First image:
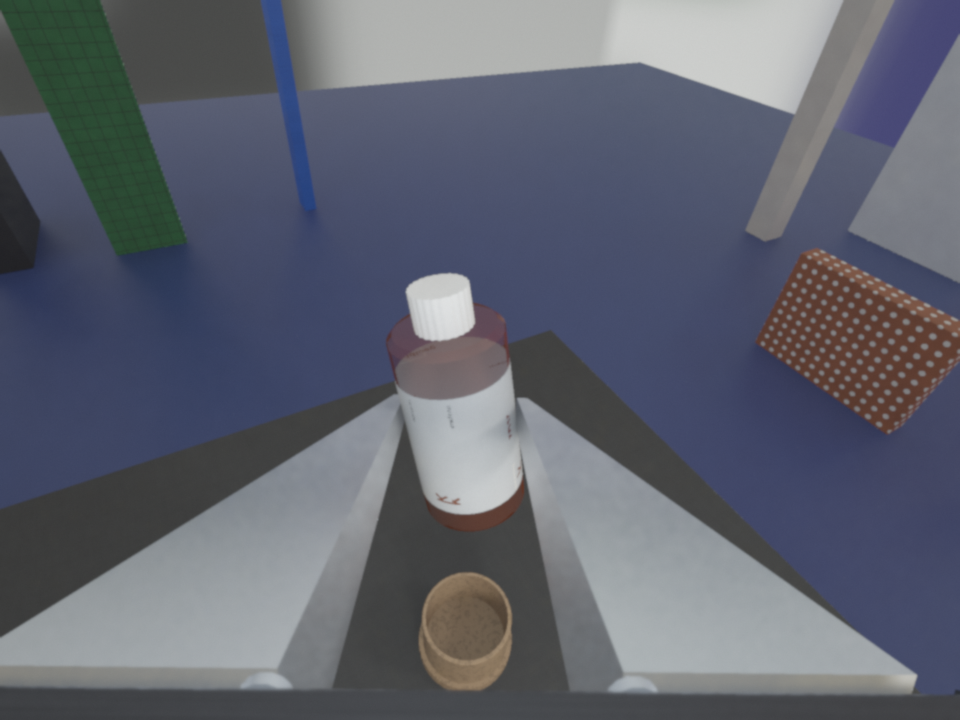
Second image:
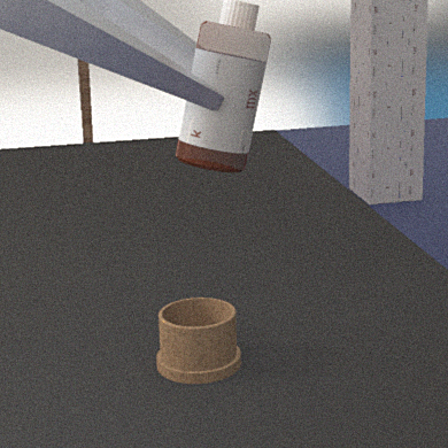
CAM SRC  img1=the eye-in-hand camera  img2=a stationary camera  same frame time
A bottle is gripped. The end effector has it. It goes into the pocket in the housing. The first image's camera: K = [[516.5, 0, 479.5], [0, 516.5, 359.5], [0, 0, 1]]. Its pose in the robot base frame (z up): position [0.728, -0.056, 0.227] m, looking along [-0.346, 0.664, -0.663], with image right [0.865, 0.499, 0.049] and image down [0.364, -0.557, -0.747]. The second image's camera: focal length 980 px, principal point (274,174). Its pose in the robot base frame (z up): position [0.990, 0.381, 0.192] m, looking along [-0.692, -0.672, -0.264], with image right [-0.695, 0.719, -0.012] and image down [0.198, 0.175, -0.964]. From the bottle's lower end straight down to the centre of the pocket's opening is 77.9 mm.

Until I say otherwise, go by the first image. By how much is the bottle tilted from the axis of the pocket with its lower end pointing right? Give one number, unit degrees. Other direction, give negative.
10
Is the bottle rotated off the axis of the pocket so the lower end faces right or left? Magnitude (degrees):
10° right
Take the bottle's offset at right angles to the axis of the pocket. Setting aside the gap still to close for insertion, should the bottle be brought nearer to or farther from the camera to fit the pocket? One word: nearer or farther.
nearer
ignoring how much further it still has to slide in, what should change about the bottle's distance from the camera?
make it closer
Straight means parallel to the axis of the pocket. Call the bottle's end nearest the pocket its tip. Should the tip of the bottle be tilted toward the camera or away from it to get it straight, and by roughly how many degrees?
Away from the camera, 10°
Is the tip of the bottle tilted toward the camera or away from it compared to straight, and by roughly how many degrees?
Toward the camera, 10°
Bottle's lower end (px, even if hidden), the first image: (475,495)
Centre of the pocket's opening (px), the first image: (467,615)
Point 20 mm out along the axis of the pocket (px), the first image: (468,595)
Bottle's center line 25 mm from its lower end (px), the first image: (465,441)
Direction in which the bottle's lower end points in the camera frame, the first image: [0.12, 0.85, 0.52]
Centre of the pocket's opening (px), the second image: (197,312)
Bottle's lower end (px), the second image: (209,165)
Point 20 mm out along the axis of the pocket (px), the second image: (196,275)
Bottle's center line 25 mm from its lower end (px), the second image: (219,115)
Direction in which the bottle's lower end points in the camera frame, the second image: [-0.20, 0.97, 0.14]
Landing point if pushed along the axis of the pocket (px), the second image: (214,314)
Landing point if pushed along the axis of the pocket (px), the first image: (468,594)
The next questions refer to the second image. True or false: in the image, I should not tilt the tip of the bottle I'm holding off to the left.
True
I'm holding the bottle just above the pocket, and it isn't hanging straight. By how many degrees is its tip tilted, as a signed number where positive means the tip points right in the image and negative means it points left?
-13°
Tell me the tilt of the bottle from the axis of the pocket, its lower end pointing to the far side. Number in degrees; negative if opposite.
-6
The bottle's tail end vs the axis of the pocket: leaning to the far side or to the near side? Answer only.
Far side
